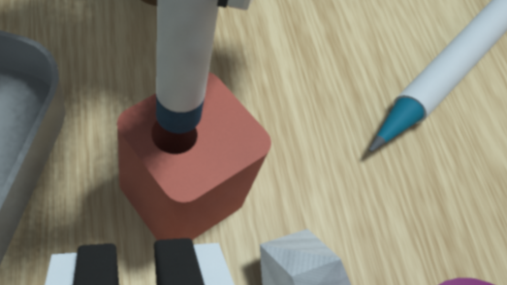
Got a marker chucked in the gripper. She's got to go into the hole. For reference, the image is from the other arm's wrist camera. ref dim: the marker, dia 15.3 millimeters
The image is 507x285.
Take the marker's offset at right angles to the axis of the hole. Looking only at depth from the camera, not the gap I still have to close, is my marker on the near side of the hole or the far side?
It's on the far side.
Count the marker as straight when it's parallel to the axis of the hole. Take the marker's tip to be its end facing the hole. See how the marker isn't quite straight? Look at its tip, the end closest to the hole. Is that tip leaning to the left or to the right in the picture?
Right
